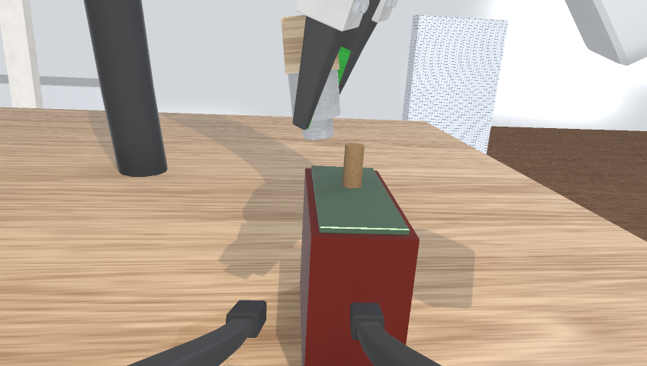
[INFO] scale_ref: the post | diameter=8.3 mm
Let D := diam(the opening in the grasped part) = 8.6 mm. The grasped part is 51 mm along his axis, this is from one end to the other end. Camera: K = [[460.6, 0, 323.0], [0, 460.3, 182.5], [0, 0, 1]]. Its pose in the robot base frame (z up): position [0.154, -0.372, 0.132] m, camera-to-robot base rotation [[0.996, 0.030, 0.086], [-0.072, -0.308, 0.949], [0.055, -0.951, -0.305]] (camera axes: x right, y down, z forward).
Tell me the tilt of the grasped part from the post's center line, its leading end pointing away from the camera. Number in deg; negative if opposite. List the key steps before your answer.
If it were straight, the grasped part would be seen about 78° from end-on
It's seen about 74° from end-on
Its top leans 78 - 74 = 4° toward the camera, so its leading end points away from the camera
Answer: 4
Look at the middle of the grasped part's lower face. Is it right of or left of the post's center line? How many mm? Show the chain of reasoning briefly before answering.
Leading end at (318, 135), post at (354, 145)
Gap along the axis ≈ 1.2 mm
Pushed straight on, it lands at (318, 138)
Its miss has a component of 36.8 px left
Scale that way ≈ 2.29 px/mm
Offset = 36.8 / 2.29 = 16.1 mm
Answer: Left, 16.1 mm
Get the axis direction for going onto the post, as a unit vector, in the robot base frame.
[0.00, 0.00, -1.00]
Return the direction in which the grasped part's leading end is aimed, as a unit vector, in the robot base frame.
[0.14, 0.06, -0.99]
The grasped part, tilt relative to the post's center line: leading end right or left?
Right
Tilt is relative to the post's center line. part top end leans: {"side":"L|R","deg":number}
{"side":"L","deg":8}
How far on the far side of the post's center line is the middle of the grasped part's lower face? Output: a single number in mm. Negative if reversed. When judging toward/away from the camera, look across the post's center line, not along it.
8.7
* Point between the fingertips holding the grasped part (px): (311, 119)
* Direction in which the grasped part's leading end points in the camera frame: [0.08, 0.92, 0.37]
